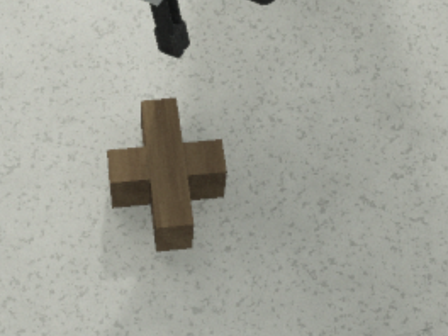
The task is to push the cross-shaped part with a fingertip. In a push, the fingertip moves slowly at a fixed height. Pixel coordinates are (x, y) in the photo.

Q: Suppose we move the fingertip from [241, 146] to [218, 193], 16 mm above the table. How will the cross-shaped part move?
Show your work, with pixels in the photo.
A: In the photo, it goes mostly down.
The center of mass is at [166, 174].
The push's line passes right of the center of mass.
Pushing down, right of the center of mass, turns it clockwise.
Answer: It slides, and turns clockwise by about 30° (seen from above).
